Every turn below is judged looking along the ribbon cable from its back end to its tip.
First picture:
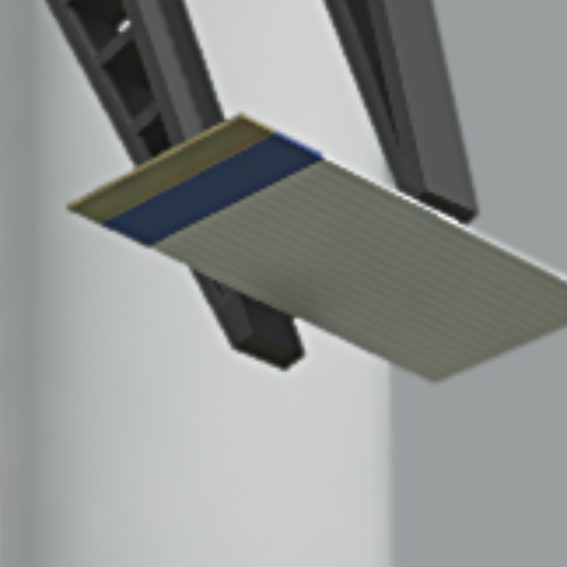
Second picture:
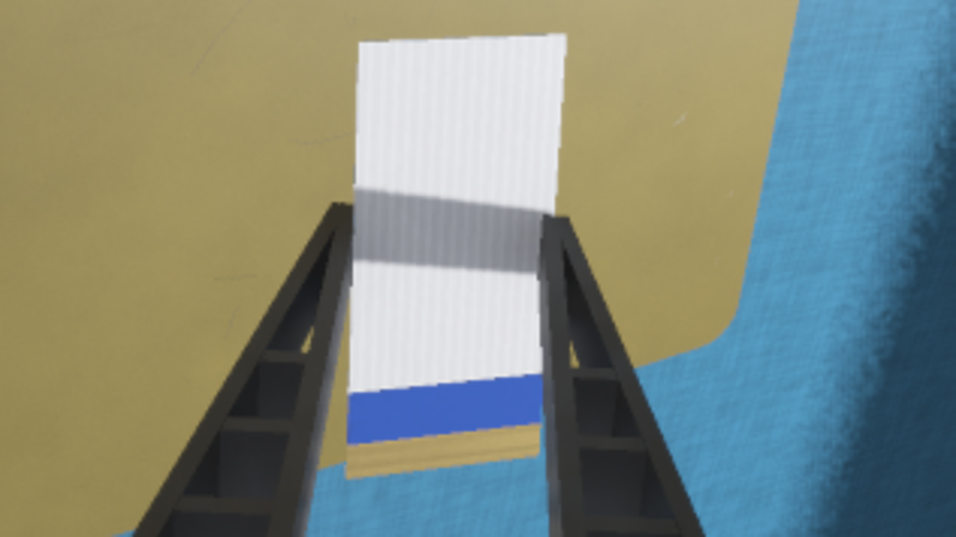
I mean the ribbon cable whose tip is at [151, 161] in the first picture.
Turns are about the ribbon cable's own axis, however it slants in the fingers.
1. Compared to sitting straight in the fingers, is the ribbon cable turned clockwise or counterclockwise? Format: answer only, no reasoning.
Counterclockwise
